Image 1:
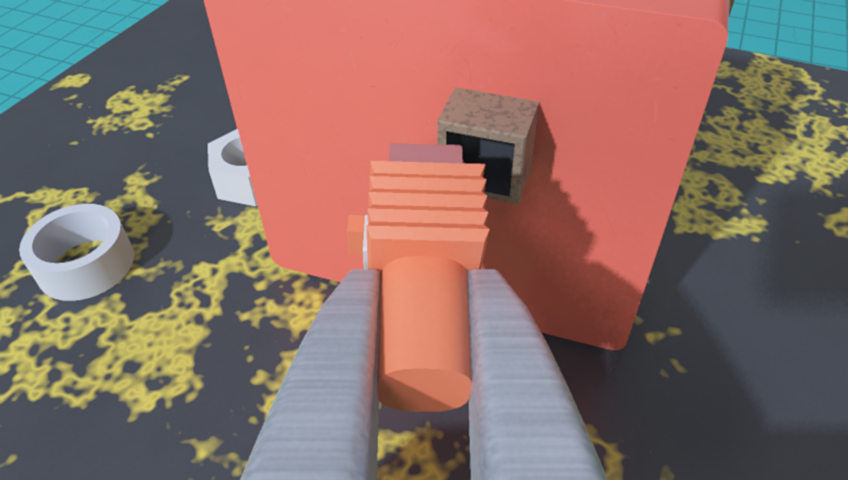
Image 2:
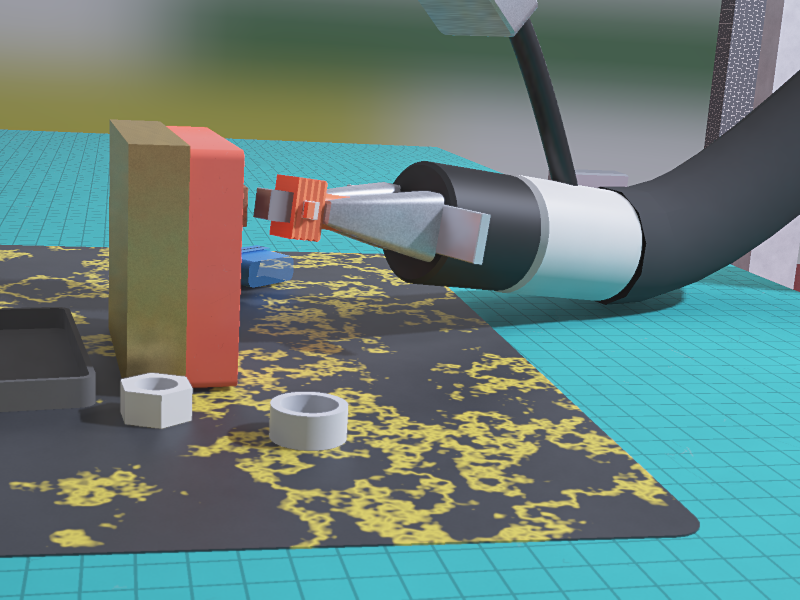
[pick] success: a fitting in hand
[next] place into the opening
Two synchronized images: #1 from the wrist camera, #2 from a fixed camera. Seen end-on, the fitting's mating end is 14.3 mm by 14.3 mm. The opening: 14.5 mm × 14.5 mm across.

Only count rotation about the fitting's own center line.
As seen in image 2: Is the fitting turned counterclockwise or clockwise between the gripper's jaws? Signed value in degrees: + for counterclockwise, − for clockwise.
3
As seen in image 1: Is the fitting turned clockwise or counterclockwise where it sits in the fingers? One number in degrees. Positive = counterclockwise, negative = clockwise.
-3
